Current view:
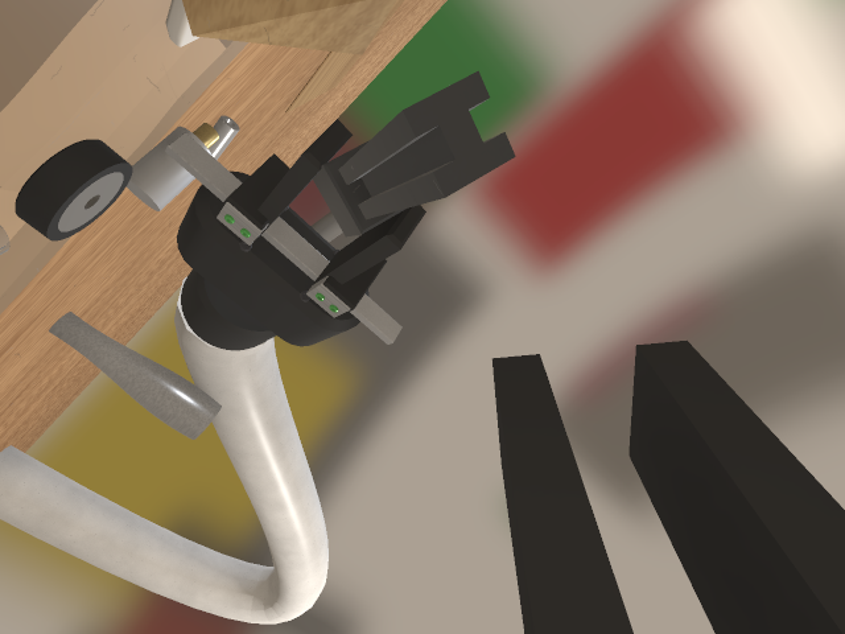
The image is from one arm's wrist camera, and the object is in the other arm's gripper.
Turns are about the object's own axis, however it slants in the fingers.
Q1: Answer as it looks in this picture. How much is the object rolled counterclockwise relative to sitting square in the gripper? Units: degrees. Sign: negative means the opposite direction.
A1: -18
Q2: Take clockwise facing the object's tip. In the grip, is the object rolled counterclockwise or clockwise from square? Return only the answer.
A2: clockwise
